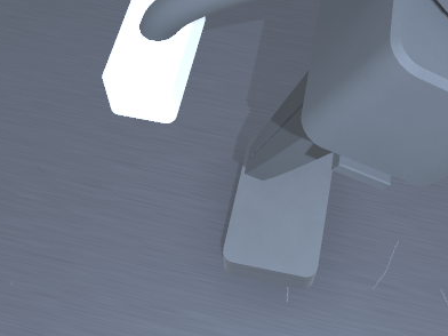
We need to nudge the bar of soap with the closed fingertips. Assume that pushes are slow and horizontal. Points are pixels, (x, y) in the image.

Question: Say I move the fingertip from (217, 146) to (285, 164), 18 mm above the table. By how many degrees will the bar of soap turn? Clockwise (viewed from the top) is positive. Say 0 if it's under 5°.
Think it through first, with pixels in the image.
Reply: In the image, it goes mostly right.
The center of mass is at (279, 210).
The push's line passes above the center of mass.
Pushing right, above the center of mass, turns it clockwise.
Answer: 30
